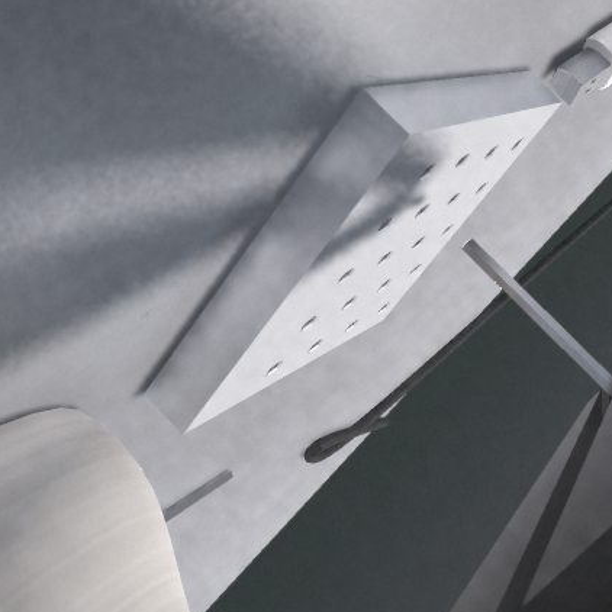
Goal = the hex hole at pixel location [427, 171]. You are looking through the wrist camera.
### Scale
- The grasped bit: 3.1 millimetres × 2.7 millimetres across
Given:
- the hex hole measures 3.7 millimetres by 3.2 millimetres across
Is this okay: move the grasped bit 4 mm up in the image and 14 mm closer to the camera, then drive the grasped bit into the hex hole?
Yes. It's already straight, so go ahead.
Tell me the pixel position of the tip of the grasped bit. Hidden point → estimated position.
(466, 243)
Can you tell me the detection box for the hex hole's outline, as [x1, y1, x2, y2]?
[420, 164, 435, 179]
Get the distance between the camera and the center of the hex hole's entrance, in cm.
14.7 cm
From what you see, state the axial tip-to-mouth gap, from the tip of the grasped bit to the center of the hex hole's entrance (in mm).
11 mm
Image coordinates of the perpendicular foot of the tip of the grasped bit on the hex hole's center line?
(472, 216)
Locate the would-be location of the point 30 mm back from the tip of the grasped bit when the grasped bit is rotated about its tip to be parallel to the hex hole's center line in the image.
(582, 358)
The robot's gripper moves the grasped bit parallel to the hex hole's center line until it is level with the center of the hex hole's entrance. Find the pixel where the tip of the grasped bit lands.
(425, 202)
